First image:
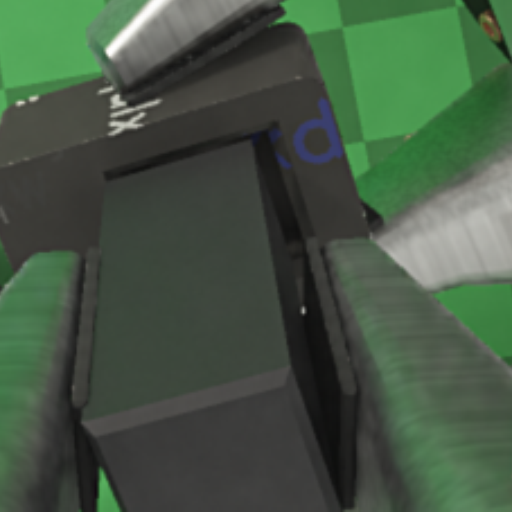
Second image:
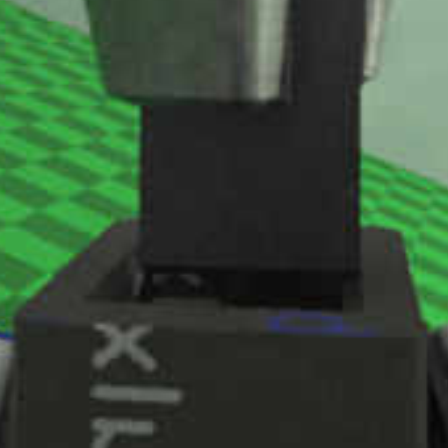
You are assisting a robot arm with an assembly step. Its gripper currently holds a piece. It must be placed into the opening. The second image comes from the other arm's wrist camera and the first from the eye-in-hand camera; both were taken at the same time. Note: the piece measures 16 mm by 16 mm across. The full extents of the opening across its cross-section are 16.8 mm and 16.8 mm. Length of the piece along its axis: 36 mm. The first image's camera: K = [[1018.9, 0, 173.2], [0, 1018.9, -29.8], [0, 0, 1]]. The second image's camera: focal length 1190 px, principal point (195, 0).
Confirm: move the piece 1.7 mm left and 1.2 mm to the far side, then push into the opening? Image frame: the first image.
No. That move goes the wrong way. Move the piece 1.7 mm right and 1.2 mm to the far side. Then slide it straight in.

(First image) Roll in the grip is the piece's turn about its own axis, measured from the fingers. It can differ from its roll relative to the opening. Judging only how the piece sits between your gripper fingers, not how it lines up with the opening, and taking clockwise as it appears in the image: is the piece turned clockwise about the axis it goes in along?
No

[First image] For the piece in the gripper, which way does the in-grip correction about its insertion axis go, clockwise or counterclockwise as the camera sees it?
clockwise

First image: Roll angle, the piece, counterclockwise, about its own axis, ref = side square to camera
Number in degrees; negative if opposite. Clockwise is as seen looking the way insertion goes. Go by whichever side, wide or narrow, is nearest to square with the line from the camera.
14

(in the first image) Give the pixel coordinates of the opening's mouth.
(216, 221)

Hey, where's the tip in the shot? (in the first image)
(200, 219)

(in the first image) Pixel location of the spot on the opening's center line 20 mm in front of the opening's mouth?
(228, 342)

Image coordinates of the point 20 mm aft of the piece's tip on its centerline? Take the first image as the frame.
(208, 342)

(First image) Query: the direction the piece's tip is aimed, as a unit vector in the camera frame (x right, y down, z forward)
[-0.01, -0.32, 0.95]

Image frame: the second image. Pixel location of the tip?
(256, 256)

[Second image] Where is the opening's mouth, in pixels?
(234, 275)

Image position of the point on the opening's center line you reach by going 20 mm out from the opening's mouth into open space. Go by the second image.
(236, 18)

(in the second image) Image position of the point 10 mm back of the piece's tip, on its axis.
(256, 129)

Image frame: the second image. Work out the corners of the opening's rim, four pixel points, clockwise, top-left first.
(145, 250), (343, 257), (342, 306), (106, 297)

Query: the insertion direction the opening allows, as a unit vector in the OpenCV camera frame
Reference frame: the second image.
[-0.01, 1.00, -0.01]

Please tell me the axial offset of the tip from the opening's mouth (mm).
1.2

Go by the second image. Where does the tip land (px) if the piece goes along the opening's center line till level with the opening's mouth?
(255, 272)

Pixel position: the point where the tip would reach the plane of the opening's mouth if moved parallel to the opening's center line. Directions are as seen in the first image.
(199, 213)
